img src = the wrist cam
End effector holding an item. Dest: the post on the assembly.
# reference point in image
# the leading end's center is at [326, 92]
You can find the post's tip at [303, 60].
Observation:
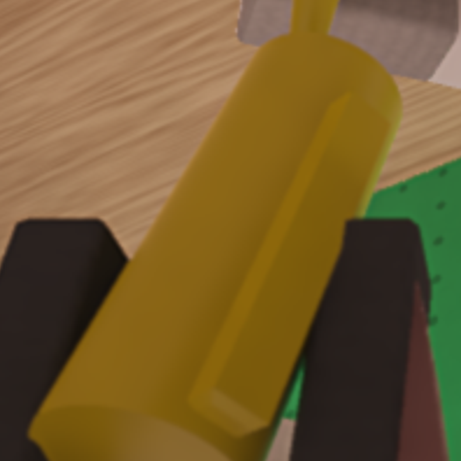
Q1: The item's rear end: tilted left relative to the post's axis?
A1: Yes
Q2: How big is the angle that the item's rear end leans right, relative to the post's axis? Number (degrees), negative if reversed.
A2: -11
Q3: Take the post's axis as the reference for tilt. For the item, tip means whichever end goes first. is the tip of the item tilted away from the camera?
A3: yes
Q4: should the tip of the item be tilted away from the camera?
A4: no
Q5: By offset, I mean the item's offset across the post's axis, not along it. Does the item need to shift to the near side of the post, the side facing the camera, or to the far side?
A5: far
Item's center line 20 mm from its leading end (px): [229, 288]
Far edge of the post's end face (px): [301, 68]
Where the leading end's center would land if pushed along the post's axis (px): [332, 60]
